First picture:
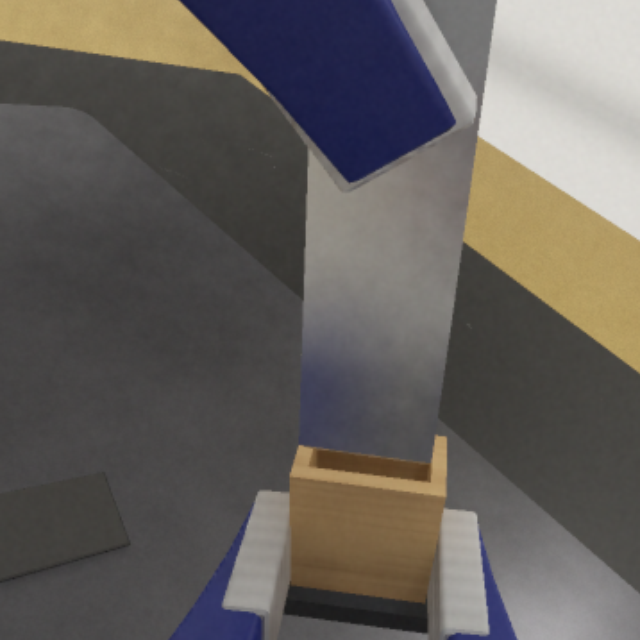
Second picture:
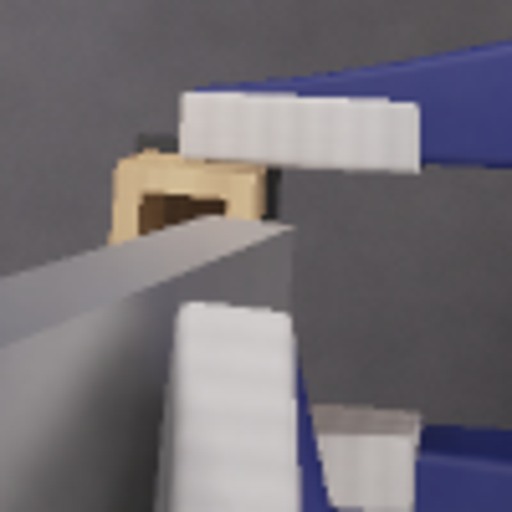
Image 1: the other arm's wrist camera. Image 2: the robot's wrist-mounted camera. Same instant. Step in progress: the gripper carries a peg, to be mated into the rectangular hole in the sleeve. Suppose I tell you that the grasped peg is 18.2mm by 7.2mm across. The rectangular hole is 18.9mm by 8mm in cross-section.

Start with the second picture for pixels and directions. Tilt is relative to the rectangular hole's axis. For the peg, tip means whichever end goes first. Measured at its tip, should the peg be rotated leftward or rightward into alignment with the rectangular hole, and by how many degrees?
Leftward, 9°
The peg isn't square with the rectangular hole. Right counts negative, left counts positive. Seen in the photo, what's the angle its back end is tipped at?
9°
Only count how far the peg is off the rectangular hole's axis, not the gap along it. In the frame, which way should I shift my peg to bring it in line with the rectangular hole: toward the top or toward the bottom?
top
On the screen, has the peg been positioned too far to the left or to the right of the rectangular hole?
It has been positioned too far to the right.
